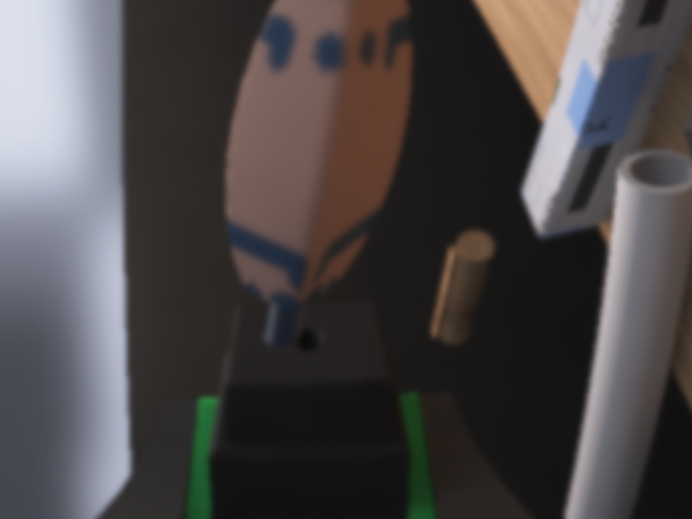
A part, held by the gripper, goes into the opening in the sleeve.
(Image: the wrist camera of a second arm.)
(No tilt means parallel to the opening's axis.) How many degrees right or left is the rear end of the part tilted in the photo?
10° right.
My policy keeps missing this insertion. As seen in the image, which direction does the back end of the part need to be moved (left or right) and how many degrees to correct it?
Left, 10 degrees
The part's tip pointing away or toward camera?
away
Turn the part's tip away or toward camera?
toward
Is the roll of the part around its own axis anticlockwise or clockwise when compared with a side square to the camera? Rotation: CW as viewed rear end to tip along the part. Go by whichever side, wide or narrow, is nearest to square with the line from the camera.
Clockwise
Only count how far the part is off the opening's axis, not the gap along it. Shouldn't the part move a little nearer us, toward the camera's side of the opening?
No
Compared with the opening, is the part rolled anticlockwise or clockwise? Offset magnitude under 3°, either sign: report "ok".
Clockwise
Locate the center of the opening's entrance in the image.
(307, 339)
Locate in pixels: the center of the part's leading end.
(283, 334)
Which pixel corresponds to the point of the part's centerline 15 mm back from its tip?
(316, 163)
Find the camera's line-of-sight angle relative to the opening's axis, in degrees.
62
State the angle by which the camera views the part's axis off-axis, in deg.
54
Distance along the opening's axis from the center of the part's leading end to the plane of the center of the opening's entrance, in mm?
5.7 mm
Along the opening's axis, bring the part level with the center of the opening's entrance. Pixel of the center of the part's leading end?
(285, 395)
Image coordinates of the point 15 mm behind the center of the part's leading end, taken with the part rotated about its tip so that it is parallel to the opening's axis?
(278, 151)
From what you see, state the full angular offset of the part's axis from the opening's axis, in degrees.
13
